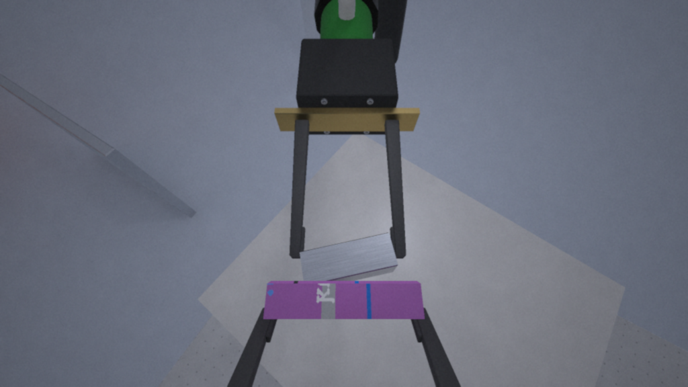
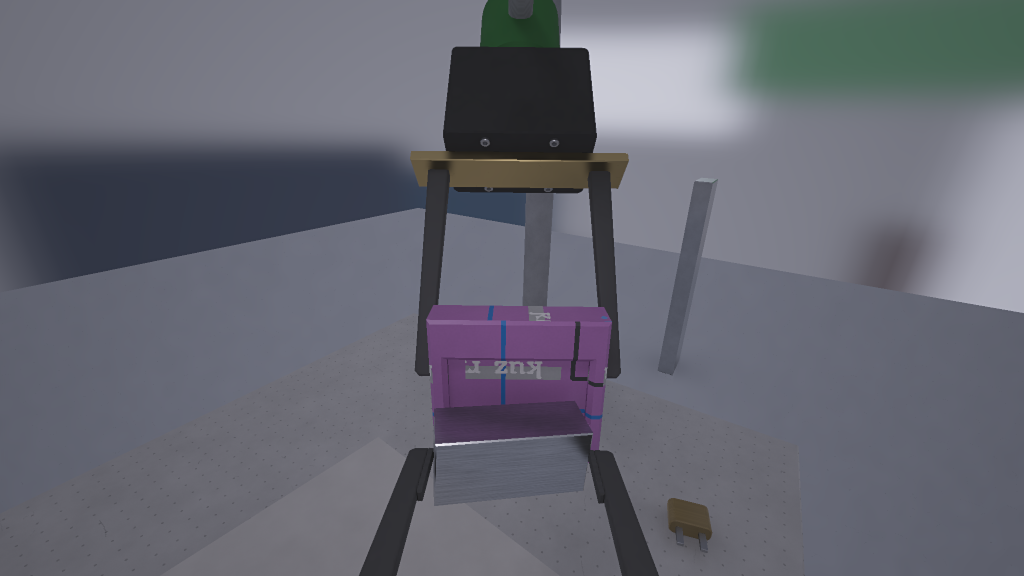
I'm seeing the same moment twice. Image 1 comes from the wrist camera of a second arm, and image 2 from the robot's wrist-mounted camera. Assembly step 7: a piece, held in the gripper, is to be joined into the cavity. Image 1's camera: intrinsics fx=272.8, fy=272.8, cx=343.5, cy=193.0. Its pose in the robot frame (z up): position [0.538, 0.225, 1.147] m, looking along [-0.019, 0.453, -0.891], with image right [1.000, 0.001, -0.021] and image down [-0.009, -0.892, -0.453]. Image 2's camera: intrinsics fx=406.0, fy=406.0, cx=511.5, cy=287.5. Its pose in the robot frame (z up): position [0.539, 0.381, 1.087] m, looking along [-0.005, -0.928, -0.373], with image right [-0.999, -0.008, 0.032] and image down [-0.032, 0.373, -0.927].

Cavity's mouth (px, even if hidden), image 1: (343, 287)
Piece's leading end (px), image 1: (352, 278)
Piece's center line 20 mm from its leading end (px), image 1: (345, 246)
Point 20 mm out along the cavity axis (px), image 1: (343, 251)
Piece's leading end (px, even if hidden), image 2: (504, 431)
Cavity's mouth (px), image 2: (518, 393)
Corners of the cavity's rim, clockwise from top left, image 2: (446, 362), (591, 364), (585, 422), (449, 420)
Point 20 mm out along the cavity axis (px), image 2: (518, 426)
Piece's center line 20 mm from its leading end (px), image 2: (514, 469)
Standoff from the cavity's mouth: 6.6 mm
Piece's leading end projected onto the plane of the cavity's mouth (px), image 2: (504, 421)
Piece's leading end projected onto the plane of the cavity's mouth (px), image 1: (352, 290)

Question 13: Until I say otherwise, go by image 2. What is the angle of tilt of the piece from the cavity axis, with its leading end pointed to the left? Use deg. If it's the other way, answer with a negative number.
12

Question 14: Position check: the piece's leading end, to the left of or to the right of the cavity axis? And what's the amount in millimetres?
Left, 5.2 mm

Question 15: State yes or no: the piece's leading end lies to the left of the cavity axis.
Yes

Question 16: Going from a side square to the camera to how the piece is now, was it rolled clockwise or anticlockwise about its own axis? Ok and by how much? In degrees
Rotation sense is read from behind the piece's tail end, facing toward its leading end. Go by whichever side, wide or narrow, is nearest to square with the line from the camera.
Clockwise, 16°

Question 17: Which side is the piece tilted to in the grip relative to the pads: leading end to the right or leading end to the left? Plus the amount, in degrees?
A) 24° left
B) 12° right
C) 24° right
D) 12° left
D

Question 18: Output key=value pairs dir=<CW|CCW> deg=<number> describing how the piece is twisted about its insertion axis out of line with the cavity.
dir=CW deg=4

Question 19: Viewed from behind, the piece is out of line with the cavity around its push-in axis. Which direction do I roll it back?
Counterclockwise

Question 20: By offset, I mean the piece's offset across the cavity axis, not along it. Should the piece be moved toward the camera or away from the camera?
toward the camera

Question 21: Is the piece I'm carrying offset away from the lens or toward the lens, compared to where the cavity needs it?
It's offset away from the lens.

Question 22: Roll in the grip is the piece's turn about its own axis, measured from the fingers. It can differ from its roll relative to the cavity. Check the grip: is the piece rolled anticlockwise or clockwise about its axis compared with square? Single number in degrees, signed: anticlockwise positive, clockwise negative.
-4
